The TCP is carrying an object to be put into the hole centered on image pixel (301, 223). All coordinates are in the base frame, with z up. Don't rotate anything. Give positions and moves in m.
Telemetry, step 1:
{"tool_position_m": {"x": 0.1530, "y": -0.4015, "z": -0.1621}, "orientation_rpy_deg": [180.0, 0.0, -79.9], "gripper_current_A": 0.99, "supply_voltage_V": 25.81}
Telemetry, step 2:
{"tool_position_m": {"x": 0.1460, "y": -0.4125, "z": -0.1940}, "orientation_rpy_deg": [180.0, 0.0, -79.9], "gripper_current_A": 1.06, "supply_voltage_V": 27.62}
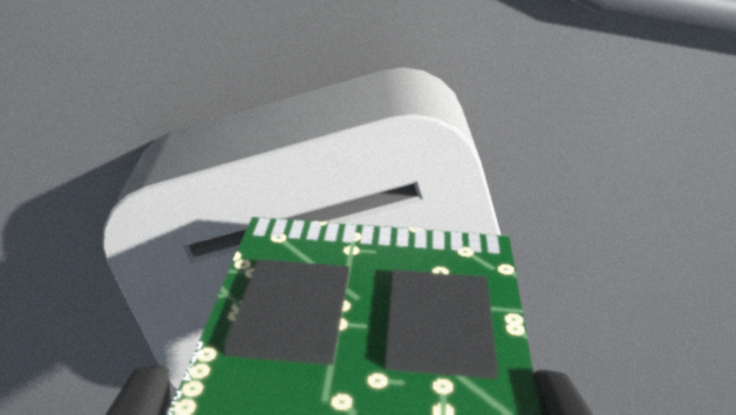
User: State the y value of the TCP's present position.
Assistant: -0.4125 m
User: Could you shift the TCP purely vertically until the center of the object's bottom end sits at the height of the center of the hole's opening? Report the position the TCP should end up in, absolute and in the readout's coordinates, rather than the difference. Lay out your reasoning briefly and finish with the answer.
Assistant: Now at {"x": 0.1460, "y": -0.4125, "z": -0.1940}
Move by {"x": 0.0000, "y": 0.0000, "z": -0.0073}
x: 0.1460 + 0.0000 = 0.1460
y: -0.4125 + 0.0000 = -0.4125
z: -0.1940 - 0.0073 = -0.2013
=> {"x": 0.1460, "y": -0.4125, "z": -0.2013}
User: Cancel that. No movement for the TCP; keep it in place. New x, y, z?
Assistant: {"x": 0.1460, "y": -0.4125, "z": -0.1940}
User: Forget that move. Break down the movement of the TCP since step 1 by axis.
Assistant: {"x": -0.0070, "y": -0.0110, "z": -0.0319}
